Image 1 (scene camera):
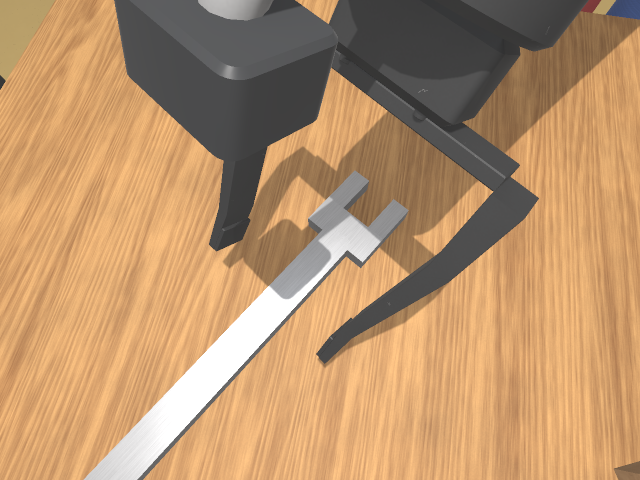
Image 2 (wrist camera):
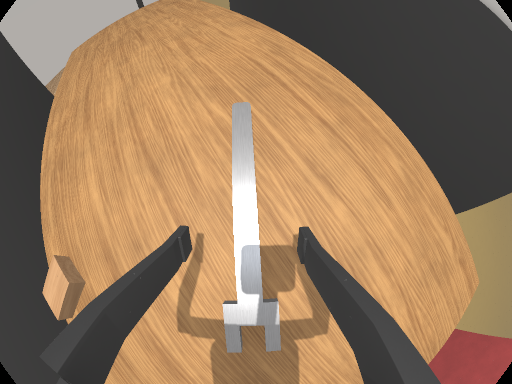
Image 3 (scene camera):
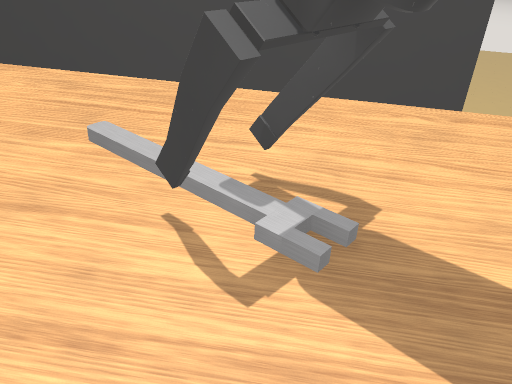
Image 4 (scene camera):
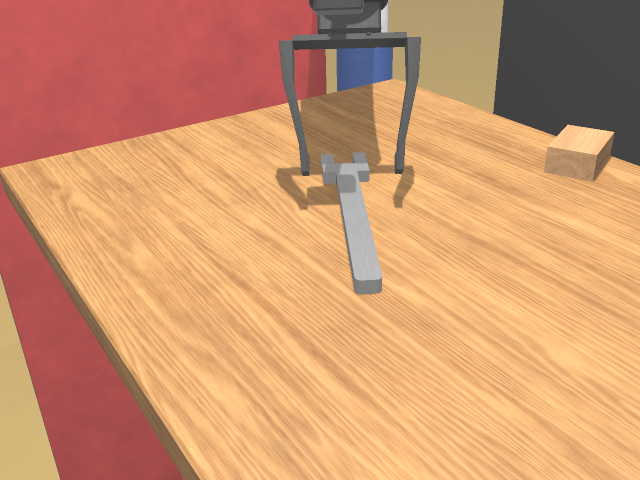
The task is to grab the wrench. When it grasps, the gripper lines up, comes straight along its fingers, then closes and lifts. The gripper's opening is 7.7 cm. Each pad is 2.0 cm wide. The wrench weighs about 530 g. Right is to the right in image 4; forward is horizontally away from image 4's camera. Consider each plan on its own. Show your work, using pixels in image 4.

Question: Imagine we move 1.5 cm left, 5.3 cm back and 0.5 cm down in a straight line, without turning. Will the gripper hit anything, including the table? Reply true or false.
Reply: Path of the gripper's tip: [352, 172] to [337, 204]
Height above the table: 3.3 cm to 2.8 cm
Nothing is in the way.
Answer: false

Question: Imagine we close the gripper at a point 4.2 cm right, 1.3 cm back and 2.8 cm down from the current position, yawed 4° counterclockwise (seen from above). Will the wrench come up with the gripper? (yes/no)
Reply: Open fingertips: [356, 209] and [442, 204]
Their height above the table: 0.5 cm
Way in: a finger hits the wrench at [347, 194].
Answer: no
